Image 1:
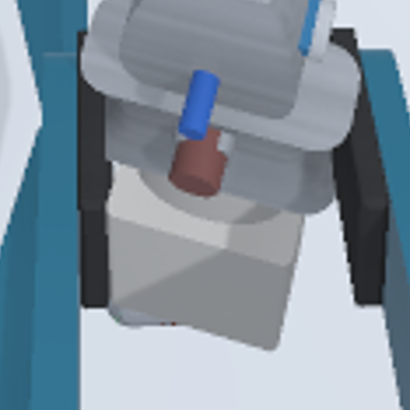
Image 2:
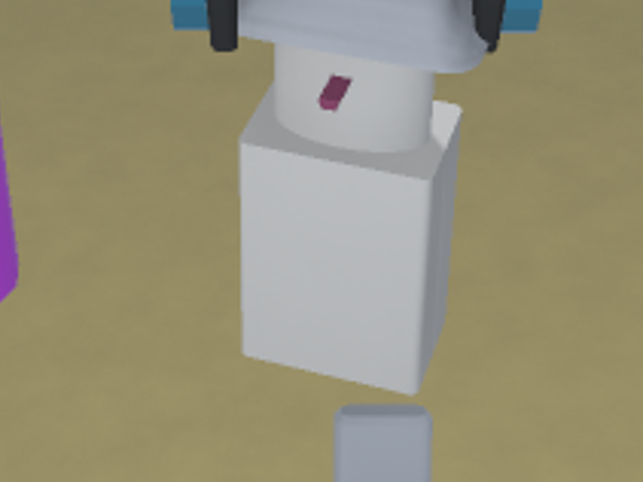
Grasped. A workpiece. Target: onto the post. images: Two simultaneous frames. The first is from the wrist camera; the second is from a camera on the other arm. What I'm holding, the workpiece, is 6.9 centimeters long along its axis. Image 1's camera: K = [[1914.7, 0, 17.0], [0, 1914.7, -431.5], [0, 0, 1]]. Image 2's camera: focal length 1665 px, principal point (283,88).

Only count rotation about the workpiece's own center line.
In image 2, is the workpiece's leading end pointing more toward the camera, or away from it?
Away

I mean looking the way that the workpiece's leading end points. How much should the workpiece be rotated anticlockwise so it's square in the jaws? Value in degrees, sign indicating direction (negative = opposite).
17

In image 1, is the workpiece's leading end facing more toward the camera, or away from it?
Away
